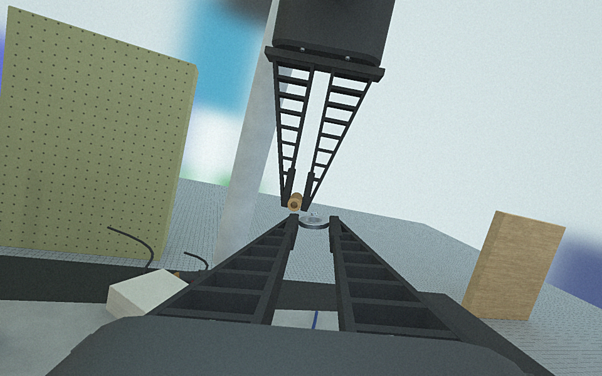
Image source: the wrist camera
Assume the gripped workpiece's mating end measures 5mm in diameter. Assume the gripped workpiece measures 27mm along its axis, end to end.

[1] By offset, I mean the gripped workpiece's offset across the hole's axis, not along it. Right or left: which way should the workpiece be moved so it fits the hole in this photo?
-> left
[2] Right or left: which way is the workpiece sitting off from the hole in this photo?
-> right
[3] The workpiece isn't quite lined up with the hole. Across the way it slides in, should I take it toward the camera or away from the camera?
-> away
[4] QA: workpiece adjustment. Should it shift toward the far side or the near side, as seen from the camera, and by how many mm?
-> Far side, 4 mm
